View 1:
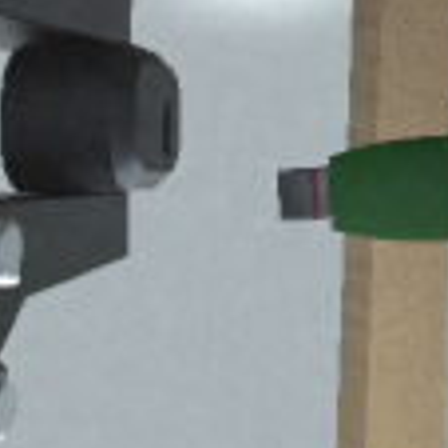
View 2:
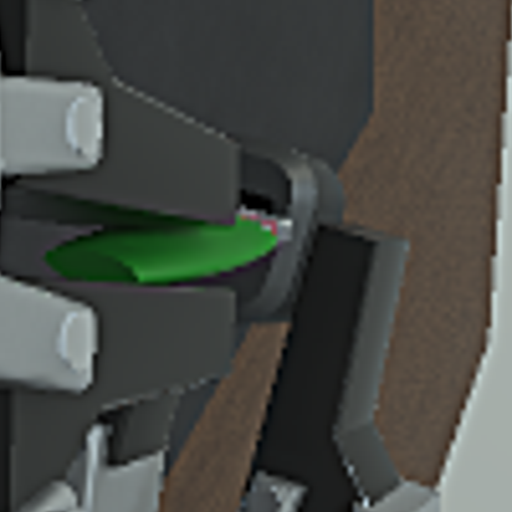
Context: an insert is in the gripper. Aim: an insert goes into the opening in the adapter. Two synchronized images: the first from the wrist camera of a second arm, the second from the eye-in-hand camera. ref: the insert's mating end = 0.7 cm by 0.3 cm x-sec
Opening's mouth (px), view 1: (167, 127)
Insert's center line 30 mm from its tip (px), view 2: (137, 256)
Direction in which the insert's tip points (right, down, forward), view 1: [-0.98, 0.06, 0.20]
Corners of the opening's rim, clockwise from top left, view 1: (163, 97), (171, 99), (170, 155), (163, 155)
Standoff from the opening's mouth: 16.1 mm
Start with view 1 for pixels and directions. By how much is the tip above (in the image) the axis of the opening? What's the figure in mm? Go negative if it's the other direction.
-9.4
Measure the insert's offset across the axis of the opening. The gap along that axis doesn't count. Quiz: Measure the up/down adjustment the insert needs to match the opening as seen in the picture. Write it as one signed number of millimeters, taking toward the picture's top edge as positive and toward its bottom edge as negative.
+9.4 mm
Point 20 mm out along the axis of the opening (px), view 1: (311, 124)
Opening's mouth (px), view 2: (246, 205)
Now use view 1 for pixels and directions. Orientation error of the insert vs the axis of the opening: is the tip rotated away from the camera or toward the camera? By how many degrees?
Away, 11.2°
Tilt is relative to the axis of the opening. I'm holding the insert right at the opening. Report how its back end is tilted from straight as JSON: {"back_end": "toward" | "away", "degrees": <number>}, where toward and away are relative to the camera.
{"back_end": "toward", "degrees": 11.2}
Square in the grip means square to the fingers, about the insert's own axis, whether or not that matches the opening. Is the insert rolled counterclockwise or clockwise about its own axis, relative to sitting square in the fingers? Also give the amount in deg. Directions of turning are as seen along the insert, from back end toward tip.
Clockwise, 14.7°
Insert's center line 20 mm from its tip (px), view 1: (426, 189)
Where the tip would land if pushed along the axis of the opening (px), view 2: (307, 233)
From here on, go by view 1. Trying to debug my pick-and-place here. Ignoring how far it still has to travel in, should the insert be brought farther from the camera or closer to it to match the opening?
Farther
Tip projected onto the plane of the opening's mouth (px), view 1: (163, 197)
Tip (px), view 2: (265, 225)
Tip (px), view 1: (282, 195)
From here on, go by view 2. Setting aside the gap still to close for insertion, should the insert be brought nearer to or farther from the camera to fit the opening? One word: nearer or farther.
farther
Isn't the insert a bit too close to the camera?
Yes
